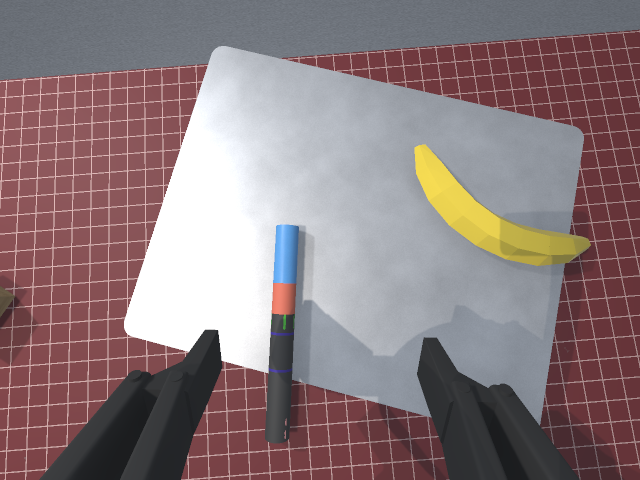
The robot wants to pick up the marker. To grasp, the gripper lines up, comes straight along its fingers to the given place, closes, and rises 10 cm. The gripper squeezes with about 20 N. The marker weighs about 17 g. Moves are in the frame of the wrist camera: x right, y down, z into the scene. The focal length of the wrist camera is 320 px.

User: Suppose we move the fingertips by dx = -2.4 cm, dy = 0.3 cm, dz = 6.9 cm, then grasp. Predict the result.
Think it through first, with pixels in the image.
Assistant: Open fingertips: (216, 319) and (352, 324)
Their height above the table: 1.1 cm
Way in: clear.
The fingers overlap it by 1.2 cm from their tips.
Width at the pads: 1.5 cm
Once gripped, the pads press on it head-on.
Weight: about 17 g
Center of mass: (282, 326)
The pads can hold that.
Answer: It's held firmly, and lifts cleanly.
